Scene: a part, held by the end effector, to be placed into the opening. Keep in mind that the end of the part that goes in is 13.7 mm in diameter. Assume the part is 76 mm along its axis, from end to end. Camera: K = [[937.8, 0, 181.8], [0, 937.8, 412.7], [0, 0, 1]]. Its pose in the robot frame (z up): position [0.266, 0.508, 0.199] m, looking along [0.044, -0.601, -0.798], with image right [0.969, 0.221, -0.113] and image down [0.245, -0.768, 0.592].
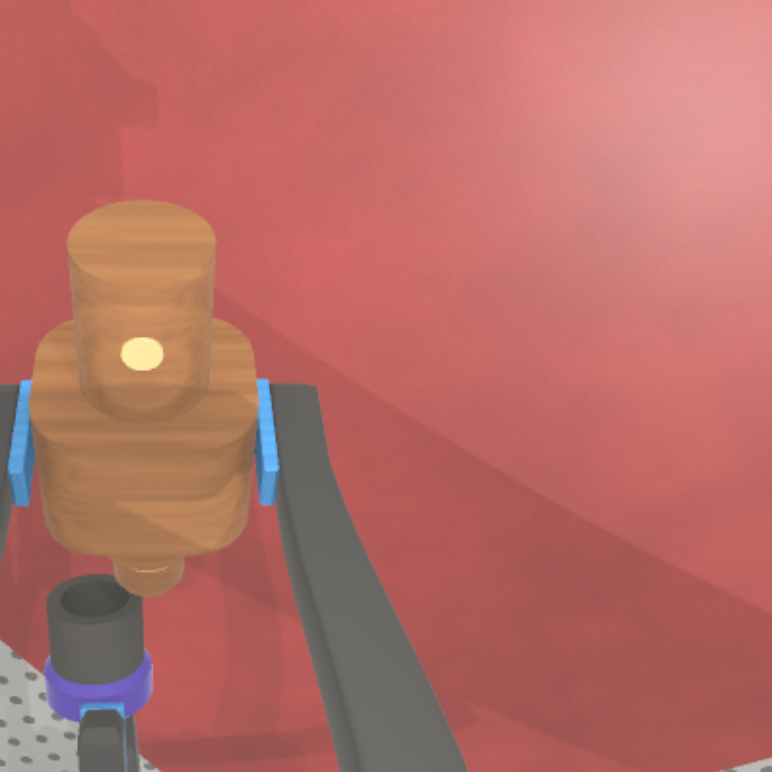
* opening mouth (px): (94, 598)
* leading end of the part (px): (148, 568)
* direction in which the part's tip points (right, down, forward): [-0.01, 0.71, 0.71]
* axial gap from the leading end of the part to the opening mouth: 10 mm
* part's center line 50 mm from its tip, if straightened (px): (141, 316)
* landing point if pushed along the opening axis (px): (150, 611)
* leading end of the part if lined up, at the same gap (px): (92, 556)

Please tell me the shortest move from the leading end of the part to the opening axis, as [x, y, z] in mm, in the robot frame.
[-11.2, -4.2, -3.6]

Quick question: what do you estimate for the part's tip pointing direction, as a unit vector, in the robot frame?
[0.19, -0.97, -0.14]

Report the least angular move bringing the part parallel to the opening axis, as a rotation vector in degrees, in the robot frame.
[-24, -5, 4]

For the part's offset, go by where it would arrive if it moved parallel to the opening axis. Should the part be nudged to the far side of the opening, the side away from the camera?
Yes

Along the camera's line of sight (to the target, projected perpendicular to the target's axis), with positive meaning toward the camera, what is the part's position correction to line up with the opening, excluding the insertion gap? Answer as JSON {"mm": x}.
{"mm": -6}

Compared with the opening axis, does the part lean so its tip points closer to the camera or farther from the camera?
farther

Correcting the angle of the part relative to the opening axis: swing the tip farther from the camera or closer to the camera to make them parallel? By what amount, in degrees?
closer, 25°
